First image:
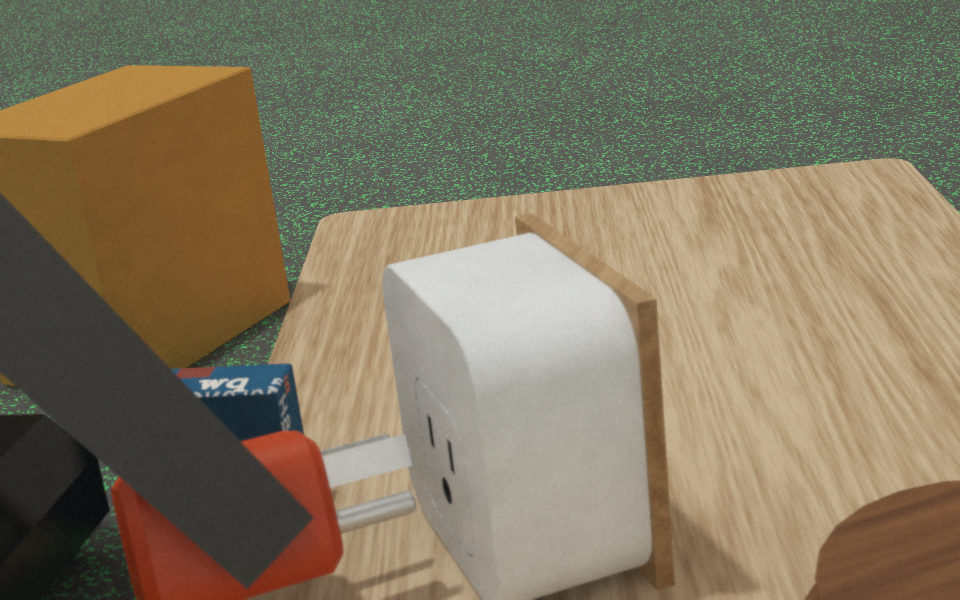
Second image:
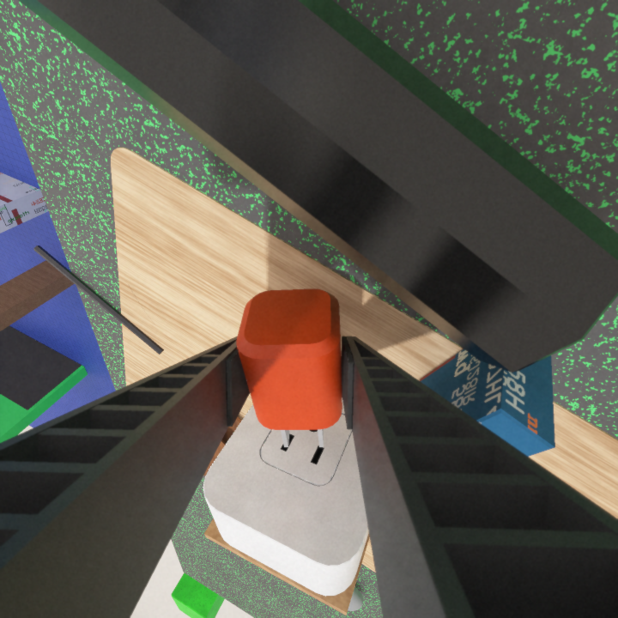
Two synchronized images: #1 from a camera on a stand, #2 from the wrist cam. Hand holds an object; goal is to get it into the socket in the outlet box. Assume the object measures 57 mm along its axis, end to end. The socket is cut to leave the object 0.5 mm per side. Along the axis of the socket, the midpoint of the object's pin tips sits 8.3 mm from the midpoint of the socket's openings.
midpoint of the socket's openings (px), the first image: (443, 465)
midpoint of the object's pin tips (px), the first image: (406, 473)
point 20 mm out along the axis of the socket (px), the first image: (350, 491)
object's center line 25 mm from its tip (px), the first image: (288, 505)
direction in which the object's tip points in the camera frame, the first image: [0.91, -0.21, 0.34]
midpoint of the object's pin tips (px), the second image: (304, 427)
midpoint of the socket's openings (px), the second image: (307, 437)
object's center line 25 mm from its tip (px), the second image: (298, 385)
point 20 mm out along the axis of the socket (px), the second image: (307, 407)
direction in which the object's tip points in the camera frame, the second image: [0.07, 0.76, 0.64]
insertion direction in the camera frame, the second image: [0.01, 0.76, 0.65]
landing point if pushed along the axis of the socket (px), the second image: (305, 439)
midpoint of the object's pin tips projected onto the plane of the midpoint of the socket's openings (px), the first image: (444, 462)
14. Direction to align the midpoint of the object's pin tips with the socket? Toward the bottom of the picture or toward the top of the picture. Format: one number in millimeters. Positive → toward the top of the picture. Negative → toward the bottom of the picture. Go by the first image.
-1
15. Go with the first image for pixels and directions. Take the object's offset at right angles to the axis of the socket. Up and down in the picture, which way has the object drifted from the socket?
Up
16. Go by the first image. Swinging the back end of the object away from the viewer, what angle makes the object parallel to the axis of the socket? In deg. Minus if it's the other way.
4
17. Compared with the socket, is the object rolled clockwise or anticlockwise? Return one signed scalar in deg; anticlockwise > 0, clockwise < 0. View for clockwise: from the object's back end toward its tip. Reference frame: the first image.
23
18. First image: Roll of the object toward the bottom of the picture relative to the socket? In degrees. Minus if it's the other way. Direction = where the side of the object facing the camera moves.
-23
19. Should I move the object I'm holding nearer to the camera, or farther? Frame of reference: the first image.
I should move it farther.
